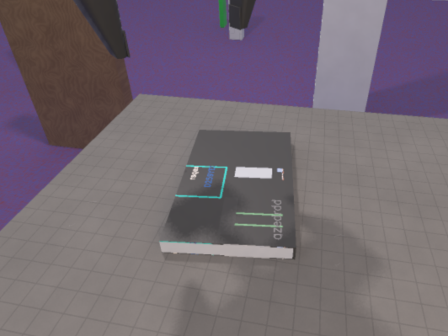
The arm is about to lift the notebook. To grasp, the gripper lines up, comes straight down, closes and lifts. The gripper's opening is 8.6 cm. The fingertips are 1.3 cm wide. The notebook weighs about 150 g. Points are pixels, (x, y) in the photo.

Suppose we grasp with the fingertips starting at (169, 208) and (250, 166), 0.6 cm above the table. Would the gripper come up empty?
Yes
